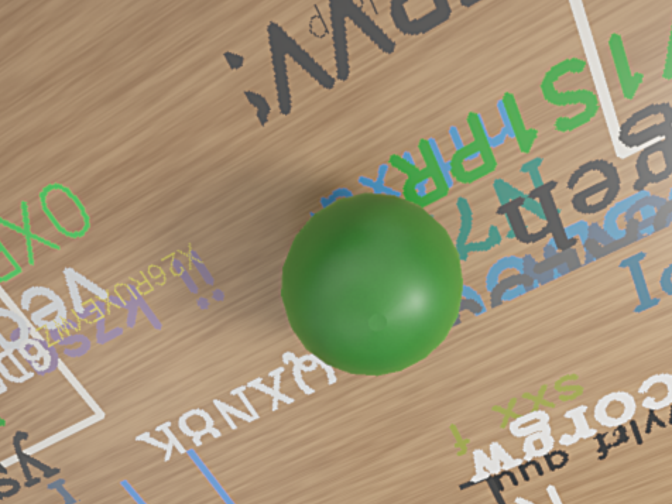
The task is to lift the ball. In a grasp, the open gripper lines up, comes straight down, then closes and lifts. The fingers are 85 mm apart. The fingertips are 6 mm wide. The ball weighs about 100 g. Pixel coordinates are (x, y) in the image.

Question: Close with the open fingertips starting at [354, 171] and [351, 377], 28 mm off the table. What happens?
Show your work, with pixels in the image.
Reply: Way in: clear.
The fingers overlap it by 41 mm from their tips.
Width at the pads: 67 mm
Once gripped, the pads press on it about 10° from head-on.
Weight: about 100 g
Center of mass: [371, 286], 7 mm horizontally from the middle of where it's gripped
The pads can hold that.
Answer: It's held firmly, and lifts cleanly.
